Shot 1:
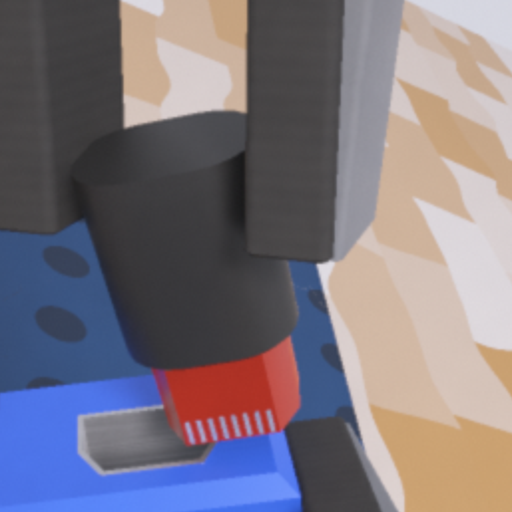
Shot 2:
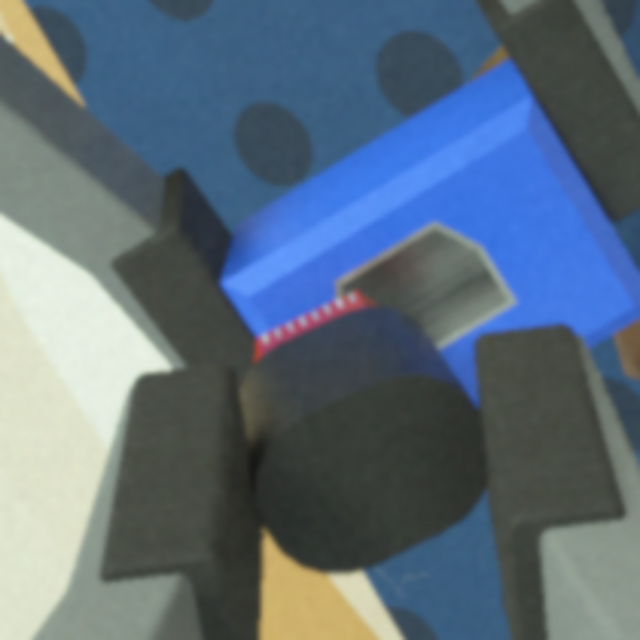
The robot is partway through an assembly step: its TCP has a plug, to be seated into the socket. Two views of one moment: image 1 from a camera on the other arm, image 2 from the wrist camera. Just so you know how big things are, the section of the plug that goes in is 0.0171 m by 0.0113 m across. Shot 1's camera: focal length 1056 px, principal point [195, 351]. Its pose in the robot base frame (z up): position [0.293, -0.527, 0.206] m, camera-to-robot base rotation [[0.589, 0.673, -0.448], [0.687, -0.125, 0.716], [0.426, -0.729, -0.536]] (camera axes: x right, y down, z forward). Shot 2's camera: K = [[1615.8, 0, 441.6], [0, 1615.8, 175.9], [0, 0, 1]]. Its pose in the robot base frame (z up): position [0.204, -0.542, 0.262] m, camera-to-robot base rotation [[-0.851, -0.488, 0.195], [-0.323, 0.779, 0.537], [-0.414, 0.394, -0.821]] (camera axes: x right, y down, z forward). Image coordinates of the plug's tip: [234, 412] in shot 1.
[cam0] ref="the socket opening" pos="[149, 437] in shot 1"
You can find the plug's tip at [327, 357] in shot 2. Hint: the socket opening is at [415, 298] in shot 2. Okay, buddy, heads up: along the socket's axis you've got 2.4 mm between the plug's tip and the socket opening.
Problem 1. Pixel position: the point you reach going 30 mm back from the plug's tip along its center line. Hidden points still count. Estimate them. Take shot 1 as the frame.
[181, 211]

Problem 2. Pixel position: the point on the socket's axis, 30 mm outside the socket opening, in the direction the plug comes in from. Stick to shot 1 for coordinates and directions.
[121, 235]

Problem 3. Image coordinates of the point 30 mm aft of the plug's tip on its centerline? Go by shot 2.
[363, 444]

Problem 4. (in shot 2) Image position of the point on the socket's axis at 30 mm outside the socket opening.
[427, 397]

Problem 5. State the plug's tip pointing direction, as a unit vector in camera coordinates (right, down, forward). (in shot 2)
[-0.18, -0.16, 0.97]

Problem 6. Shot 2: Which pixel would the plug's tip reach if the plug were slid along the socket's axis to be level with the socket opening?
[328, 350]

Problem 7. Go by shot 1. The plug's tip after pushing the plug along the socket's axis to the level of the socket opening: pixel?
[235, 426]

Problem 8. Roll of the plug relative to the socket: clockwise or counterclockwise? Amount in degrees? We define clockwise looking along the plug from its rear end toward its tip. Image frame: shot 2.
clockwise, 8°

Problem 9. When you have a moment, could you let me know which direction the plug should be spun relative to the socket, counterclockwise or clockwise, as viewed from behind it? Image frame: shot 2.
Counterclockwise

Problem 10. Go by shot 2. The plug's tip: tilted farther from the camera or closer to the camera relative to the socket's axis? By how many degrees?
farther, 4°

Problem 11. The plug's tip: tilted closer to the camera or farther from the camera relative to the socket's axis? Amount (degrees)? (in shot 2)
farther, 4°

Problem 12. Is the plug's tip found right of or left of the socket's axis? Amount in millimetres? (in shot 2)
left, 10 mm

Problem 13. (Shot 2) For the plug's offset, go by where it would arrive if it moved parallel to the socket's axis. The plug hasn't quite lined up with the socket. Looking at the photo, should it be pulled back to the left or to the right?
It should be pulled back to the right.

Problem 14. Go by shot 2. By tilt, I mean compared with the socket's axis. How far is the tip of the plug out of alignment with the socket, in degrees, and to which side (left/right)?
7 degrees, left

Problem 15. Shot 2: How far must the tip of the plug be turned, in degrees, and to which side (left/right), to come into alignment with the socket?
7 degrees, right

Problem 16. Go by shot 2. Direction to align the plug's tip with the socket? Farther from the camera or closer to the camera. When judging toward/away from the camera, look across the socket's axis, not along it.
closer

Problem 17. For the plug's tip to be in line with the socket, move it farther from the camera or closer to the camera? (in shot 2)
closer

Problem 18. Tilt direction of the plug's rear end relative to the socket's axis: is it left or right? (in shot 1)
left

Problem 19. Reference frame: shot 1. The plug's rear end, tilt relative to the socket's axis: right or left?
left

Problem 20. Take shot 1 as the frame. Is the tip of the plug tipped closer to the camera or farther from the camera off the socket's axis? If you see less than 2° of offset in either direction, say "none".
none

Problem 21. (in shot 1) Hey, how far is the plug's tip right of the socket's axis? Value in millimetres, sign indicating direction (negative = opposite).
11

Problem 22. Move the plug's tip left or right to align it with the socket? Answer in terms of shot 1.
left
